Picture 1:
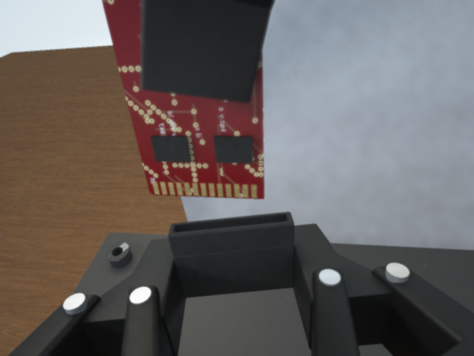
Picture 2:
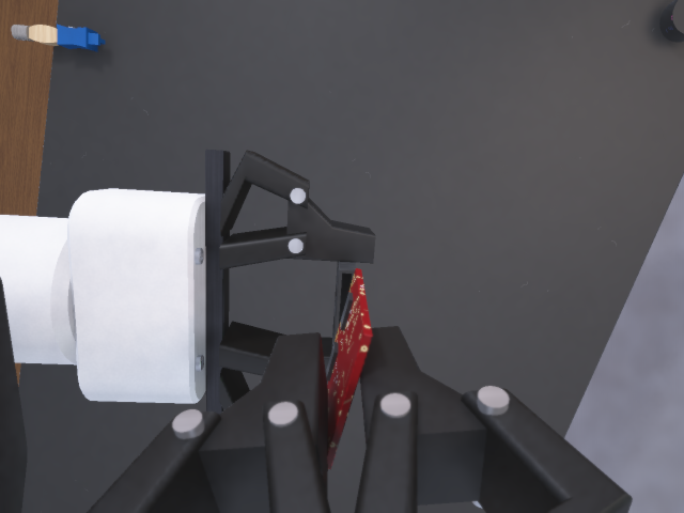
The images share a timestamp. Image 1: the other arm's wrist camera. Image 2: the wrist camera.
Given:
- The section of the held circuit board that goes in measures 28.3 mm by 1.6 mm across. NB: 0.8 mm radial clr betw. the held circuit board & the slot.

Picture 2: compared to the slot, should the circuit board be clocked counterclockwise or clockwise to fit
counterclockwise
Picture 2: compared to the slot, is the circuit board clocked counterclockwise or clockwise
clockwise
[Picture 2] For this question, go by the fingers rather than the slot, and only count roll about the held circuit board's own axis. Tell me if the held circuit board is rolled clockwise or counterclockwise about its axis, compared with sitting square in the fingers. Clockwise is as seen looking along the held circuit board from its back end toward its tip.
Clockwise
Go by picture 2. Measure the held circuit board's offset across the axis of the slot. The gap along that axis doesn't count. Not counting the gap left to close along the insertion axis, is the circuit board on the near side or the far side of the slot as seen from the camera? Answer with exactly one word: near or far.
near
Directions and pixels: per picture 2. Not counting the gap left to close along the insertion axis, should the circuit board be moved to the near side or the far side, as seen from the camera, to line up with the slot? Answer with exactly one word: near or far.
far
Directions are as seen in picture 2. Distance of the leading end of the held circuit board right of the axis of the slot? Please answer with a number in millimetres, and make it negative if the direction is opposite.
0.3
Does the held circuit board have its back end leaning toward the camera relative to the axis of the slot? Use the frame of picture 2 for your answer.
No
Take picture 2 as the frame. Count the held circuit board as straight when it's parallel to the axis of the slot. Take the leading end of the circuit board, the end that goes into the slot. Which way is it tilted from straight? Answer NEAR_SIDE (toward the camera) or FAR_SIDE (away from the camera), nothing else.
NEAR_SIDE
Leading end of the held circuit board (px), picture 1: x=206, y=195
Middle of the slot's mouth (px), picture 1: x=230, y=223
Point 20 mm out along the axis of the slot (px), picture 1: x=221, y=153
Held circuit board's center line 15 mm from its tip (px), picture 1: x=198, y=138
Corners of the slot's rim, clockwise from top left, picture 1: x=174, y=225, x=286, y=213, x=288, y=221, x=172, y=232
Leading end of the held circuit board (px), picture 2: x=344, y=315
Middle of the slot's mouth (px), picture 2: x=344, y=321
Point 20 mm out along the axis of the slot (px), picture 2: x=345, y=348
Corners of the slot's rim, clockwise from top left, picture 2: x=342, y=273, x=352, y=273, x=345, y=366, x=335, y=366
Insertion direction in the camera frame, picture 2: [-0.01, -0.22, 0.97]
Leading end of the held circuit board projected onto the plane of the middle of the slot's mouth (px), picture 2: x=344, y=305
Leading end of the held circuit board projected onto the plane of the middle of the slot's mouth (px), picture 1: x=211, y=225
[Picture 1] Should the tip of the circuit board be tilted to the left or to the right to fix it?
The tip should be tilted to the right.
